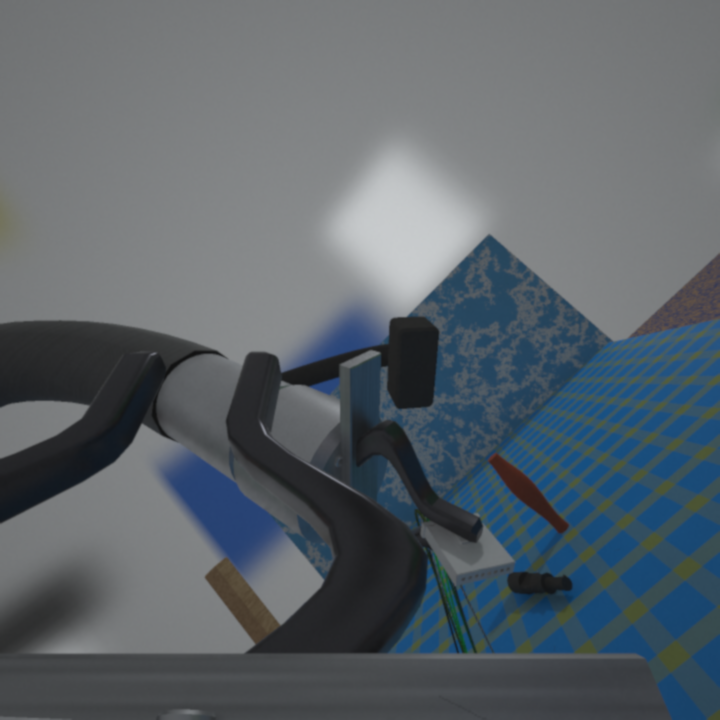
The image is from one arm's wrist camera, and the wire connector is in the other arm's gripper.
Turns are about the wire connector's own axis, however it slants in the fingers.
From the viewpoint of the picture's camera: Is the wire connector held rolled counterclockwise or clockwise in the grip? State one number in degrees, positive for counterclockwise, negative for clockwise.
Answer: -5
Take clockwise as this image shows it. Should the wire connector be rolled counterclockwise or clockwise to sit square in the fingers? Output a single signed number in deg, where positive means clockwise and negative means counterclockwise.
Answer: -5
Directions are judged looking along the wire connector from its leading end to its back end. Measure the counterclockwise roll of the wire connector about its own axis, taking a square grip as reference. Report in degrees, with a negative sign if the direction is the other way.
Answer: -5
